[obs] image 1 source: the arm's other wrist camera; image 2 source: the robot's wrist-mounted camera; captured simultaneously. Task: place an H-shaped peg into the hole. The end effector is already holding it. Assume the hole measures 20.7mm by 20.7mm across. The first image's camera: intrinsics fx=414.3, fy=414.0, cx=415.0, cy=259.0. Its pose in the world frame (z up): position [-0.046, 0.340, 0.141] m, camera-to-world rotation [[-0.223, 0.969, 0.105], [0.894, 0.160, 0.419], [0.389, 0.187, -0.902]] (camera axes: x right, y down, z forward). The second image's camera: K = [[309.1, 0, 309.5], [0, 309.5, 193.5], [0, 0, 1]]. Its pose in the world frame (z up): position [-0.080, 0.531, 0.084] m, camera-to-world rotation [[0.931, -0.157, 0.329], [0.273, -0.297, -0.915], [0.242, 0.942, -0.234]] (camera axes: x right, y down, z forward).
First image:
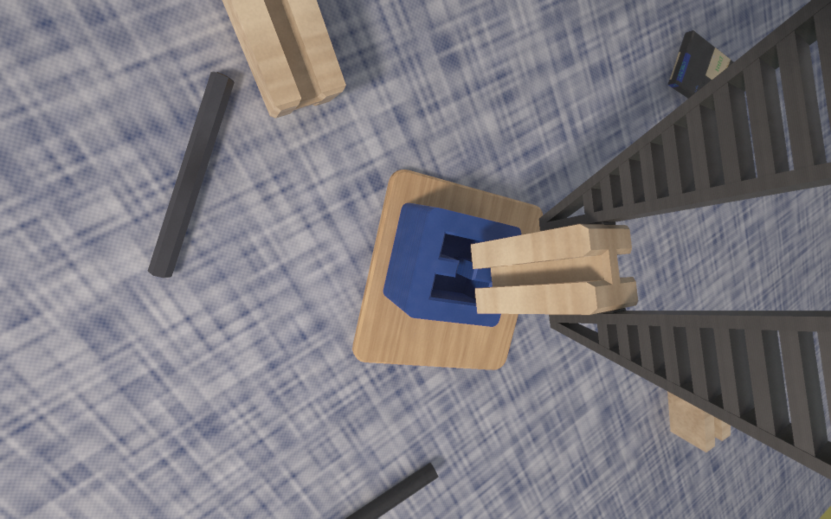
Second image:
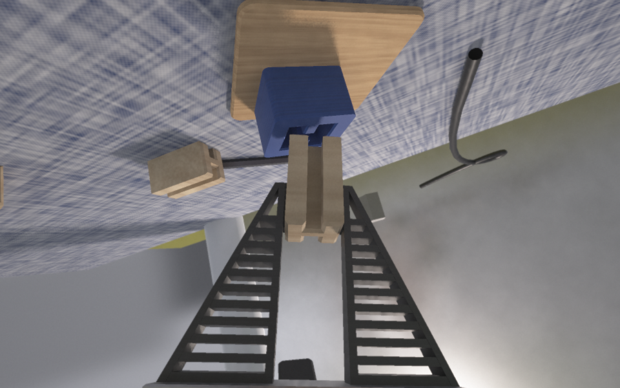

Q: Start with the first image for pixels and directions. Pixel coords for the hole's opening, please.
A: [466, 270]
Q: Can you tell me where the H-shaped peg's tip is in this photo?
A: [495, 276]
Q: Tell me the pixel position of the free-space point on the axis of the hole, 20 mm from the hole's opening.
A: [502, 286]
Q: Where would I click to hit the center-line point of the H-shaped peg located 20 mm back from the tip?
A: [549, 272]
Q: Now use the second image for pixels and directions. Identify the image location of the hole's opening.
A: [307, 137]
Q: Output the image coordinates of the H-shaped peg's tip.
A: [313, 148]
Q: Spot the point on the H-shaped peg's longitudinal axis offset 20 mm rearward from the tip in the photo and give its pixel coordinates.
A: [313, 190]
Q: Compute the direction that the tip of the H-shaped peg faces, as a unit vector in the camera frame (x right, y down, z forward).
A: [0.02, -0.89, 0.46]
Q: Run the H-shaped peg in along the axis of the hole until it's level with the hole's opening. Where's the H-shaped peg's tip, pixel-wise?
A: [309, 131]
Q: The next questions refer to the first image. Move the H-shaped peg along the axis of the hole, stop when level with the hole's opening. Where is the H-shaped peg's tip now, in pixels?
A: [481, 271]
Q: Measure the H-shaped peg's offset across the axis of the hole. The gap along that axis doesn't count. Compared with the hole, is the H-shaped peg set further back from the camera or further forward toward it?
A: Further back
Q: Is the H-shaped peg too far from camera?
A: Yes
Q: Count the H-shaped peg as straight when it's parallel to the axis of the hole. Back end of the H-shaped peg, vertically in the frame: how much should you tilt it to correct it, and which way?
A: 19.3°, down
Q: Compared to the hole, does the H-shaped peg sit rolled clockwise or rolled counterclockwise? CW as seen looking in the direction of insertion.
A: counterclockwise
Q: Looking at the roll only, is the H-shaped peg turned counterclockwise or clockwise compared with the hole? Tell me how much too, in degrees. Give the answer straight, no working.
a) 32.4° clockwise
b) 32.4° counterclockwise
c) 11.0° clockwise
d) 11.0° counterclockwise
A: d
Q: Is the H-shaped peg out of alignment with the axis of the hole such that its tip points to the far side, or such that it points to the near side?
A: near side
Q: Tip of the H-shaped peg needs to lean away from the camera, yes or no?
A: Yes
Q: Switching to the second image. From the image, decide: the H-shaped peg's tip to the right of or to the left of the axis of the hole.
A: right
